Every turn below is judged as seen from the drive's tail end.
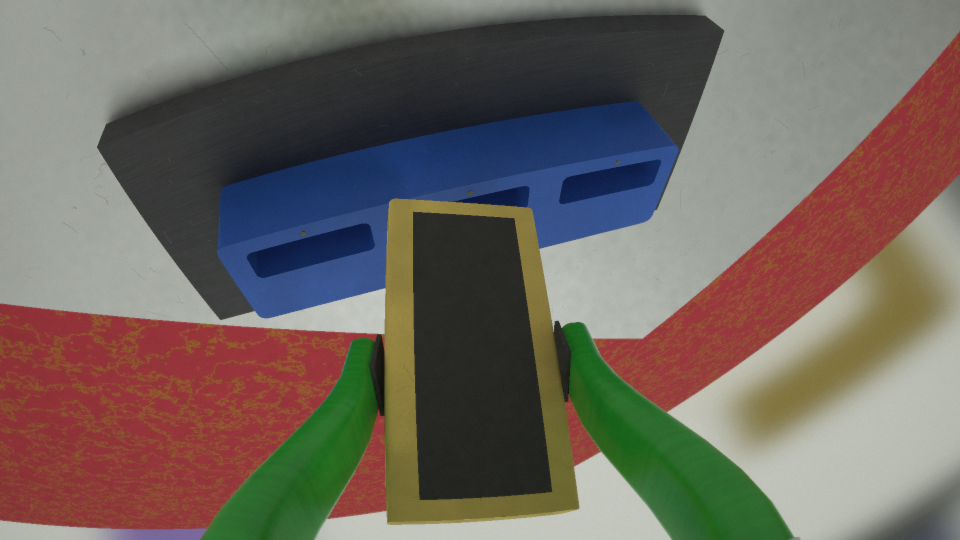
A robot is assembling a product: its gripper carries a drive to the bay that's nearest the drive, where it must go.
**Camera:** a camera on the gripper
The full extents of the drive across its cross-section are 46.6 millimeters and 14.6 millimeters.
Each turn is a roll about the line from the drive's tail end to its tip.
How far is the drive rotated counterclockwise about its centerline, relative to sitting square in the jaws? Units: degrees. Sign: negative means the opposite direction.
-12
